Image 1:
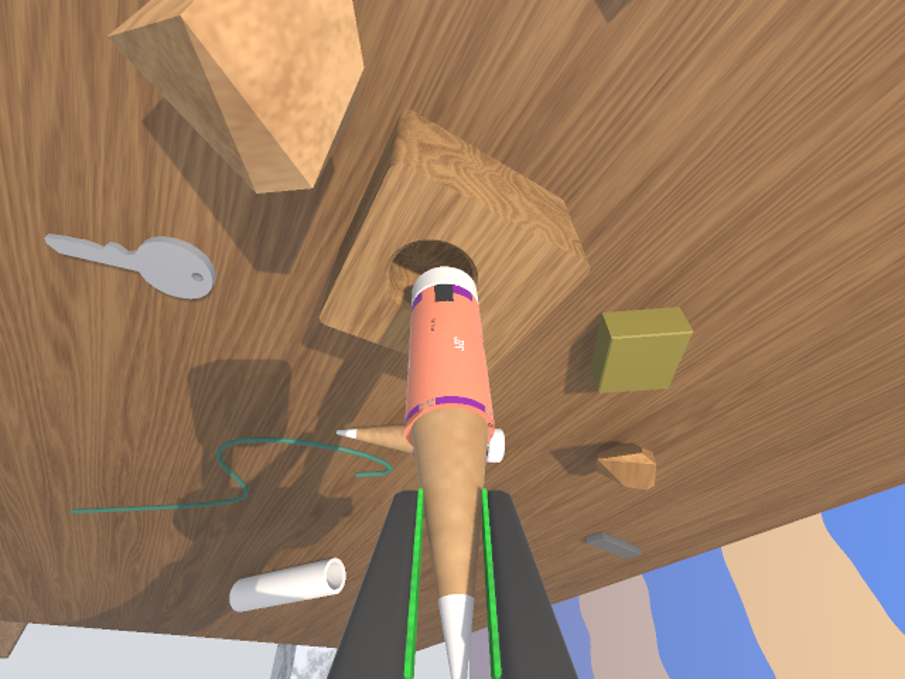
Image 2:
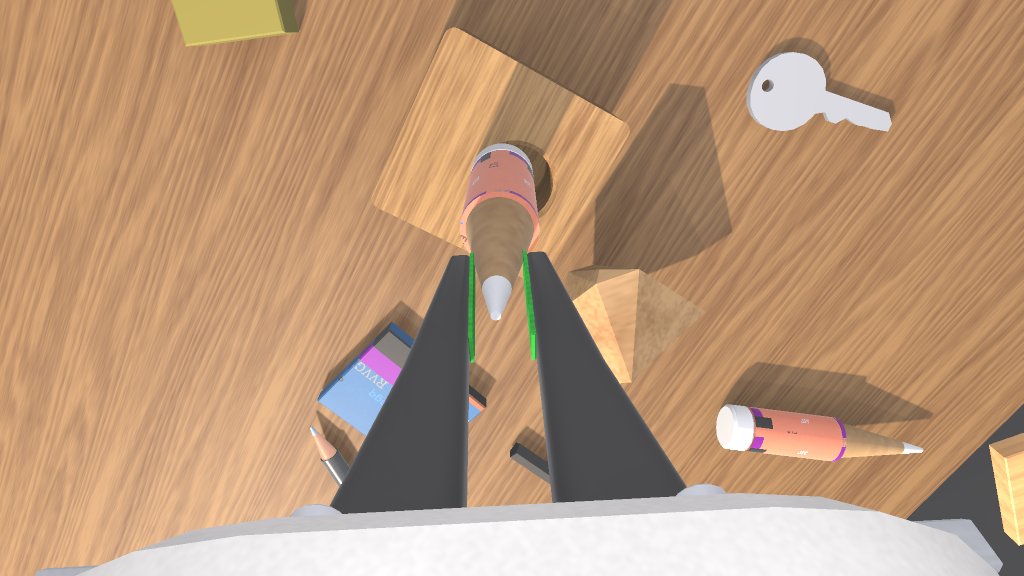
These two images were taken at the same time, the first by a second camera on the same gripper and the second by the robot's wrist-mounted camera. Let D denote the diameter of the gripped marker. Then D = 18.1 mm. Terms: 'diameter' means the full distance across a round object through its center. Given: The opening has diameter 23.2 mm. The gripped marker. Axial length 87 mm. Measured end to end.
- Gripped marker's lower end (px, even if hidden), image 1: (444, 292)
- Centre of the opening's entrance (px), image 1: (431, 280)
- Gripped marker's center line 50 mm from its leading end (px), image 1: (450, 444)
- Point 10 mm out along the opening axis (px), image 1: (430, 304)
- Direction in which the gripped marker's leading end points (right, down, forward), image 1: [-0.04, -0.68, 0.74]
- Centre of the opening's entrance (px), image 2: (514, 184)
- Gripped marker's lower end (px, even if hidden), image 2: (502, 173)
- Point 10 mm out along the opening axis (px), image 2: (515, 192)
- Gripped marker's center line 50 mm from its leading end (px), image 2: (499, 234)
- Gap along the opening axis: 1 mm
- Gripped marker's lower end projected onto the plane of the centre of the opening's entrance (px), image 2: (502, 172)
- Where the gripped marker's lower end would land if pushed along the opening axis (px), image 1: (444, 290)
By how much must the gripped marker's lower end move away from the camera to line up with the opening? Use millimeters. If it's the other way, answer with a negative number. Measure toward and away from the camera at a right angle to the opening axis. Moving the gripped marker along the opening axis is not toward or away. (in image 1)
-4
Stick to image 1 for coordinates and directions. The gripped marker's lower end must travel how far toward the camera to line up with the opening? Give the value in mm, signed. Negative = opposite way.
4
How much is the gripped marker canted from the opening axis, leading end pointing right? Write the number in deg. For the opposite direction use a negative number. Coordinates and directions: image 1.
-1
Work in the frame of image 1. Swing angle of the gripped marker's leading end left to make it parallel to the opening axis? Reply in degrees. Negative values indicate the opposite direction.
-1
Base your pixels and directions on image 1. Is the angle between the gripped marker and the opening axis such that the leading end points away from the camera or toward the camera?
Away
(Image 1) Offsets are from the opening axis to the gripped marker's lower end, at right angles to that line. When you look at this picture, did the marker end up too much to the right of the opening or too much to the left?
right
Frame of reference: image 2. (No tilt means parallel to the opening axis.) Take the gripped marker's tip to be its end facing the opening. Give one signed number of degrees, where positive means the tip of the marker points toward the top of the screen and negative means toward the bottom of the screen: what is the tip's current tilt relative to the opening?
3
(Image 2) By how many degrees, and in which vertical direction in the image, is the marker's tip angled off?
3° up
